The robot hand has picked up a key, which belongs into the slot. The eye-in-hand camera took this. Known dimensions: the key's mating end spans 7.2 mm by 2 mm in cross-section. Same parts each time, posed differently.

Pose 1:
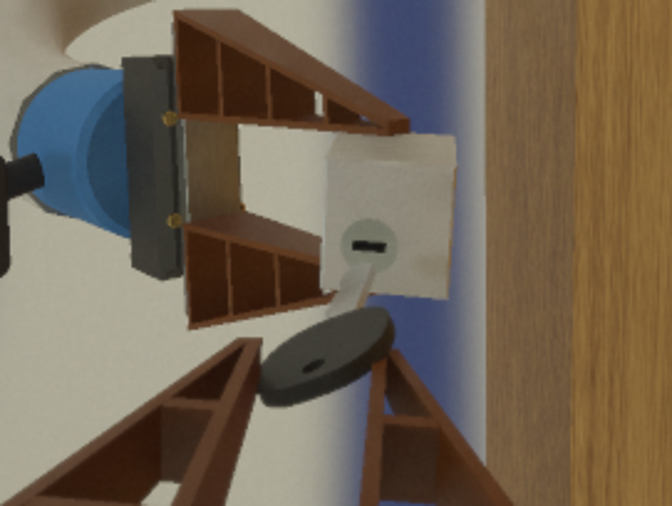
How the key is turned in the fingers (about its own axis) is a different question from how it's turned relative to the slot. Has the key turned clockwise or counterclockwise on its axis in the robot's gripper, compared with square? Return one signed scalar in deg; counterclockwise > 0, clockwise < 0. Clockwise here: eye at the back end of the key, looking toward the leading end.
+26.6
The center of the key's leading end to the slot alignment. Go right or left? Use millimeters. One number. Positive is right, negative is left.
+0.7
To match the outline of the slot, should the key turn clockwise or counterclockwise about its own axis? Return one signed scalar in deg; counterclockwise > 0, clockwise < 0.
-26.7
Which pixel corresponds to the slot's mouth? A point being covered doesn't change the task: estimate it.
(369, 246)
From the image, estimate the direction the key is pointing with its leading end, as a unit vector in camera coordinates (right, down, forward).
[0.15, -0.11, 0.98]
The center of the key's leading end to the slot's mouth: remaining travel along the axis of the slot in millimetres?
16.1 mm

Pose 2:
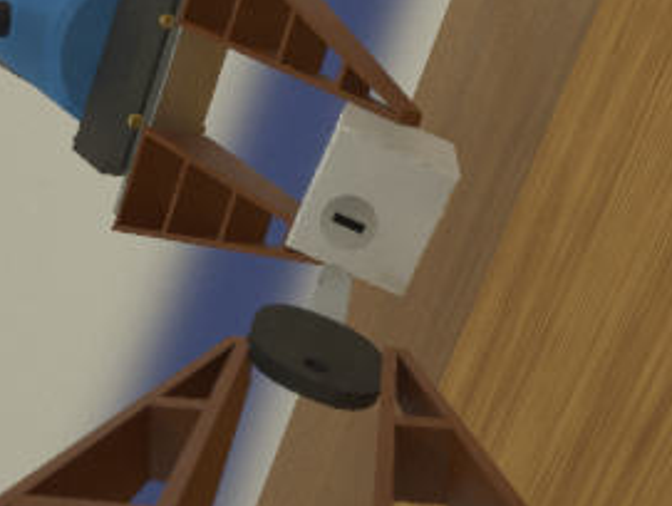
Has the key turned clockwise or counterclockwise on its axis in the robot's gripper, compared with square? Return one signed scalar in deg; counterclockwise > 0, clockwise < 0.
-19.5
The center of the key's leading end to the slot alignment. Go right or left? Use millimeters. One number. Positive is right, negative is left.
+0.8
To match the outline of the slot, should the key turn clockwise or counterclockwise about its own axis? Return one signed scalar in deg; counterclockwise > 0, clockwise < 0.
-1.6
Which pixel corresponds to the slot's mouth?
(348, 223)
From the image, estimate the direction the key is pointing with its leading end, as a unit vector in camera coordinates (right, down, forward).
[0.05, -0.10, 0.99]
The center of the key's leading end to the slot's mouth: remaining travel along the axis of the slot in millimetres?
15.8 mm

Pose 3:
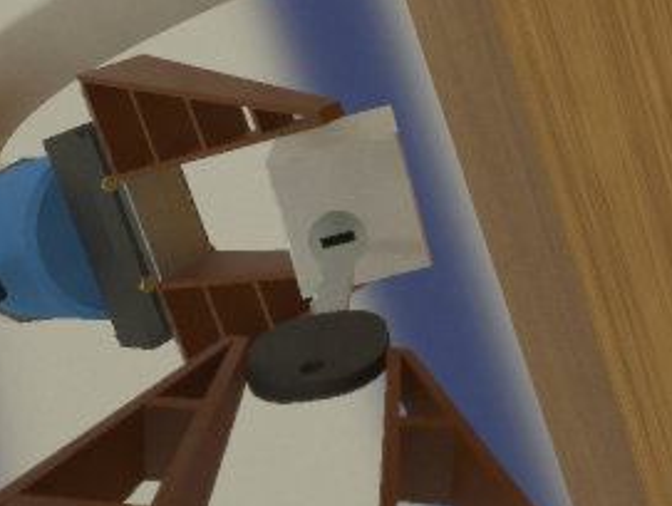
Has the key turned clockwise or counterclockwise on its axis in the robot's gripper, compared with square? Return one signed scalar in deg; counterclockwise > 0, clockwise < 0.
+13.3
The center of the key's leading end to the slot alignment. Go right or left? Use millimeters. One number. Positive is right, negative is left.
-0.3
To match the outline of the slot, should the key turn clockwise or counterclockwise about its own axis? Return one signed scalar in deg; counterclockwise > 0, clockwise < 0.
+4.0
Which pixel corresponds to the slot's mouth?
(337, 239)
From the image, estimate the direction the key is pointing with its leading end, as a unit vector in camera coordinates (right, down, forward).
[0.07, -0.15, 0.99]
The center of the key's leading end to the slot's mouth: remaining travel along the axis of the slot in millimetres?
8.3 mm
